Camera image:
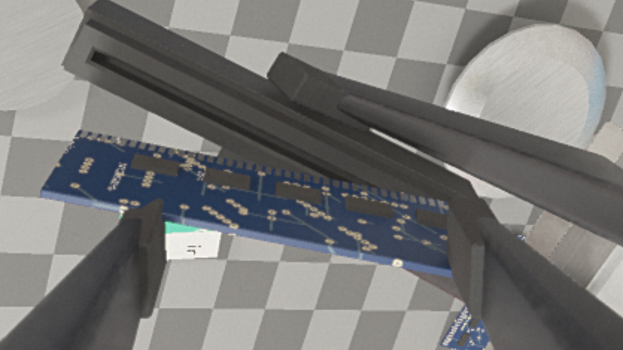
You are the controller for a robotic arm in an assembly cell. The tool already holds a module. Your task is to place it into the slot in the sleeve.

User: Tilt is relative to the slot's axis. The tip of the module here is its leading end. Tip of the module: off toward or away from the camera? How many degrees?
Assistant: Toward, 3°
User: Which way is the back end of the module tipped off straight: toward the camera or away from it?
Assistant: The back end is tipped away from the camera.
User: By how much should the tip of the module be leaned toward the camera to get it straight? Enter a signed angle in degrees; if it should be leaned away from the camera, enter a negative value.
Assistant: -3°
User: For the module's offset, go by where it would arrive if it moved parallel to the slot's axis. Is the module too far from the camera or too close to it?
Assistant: Too far from the camera, by 5.3 mm.
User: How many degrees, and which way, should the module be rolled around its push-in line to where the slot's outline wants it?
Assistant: 16° clockwise.
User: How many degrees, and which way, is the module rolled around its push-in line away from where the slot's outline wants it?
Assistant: 16° counterclockwise.
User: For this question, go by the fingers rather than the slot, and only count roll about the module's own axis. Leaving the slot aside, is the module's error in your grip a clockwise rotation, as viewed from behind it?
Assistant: Yes
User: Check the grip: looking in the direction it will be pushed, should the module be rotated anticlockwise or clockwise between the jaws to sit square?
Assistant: It should be rotated anticlockwise between the jaws.
